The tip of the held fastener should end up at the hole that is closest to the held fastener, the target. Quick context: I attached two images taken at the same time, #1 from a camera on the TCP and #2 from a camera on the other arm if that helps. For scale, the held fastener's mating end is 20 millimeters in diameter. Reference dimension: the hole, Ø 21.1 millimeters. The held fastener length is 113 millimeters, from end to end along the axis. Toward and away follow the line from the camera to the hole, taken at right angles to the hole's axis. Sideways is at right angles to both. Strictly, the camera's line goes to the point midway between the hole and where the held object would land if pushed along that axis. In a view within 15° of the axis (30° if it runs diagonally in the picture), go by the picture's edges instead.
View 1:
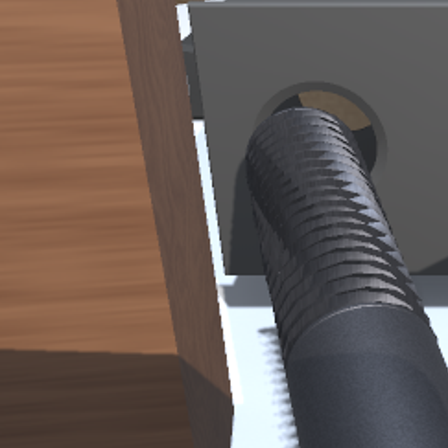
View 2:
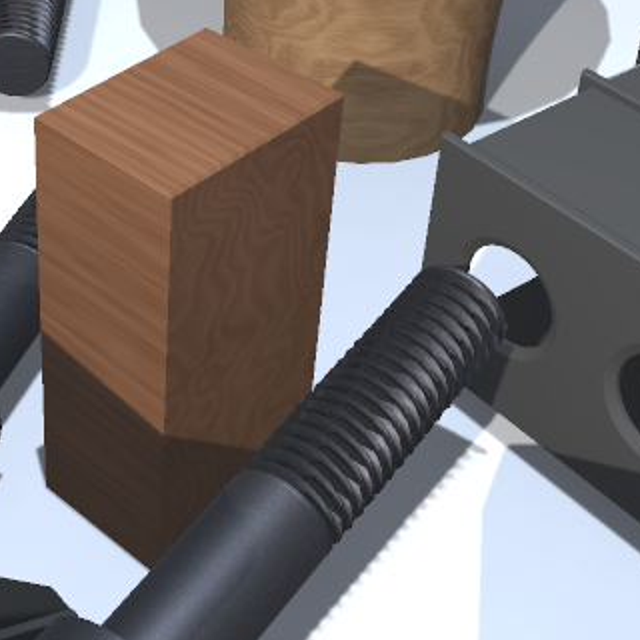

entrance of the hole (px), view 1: (319, 148)
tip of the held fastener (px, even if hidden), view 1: (301, 156)
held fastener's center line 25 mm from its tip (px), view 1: (322, 229)
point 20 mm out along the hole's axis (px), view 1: (303, 189)
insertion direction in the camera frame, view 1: [0.00, -0.49, 0.87]
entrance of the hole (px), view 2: (504, 299)
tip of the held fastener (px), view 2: (460, 305)
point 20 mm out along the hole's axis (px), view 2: (426, 340)
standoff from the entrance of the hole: 10 mm
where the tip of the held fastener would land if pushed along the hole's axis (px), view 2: (498, 286)
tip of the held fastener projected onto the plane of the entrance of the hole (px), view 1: (309, 137)
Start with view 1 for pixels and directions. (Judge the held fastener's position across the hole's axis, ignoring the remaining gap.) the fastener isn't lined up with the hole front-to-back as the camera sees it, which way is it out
forward, toward the camera
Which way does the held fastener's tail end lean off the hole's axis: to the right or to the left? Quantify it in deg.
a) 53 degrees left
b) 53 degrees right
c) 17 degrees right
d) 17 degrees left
c
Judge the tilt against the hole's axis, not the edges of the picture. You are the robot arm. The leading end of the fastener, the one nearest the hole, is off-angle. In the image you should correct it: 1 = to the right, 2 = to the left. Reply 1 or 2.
1
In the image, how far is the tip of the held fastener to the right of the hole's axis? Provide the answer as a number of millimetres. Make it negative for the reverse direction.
-2
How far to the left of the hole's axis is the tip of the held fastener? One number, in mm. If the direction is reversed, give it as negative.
2
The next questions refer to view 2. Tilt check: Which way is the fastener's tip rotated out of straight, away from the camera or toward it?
The tip is rotated 4° away from the camera.
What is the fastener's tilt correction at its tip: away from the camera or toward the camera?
The tip needs 4° toward the camera.
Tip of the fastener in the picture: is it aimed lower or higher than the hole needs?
higher
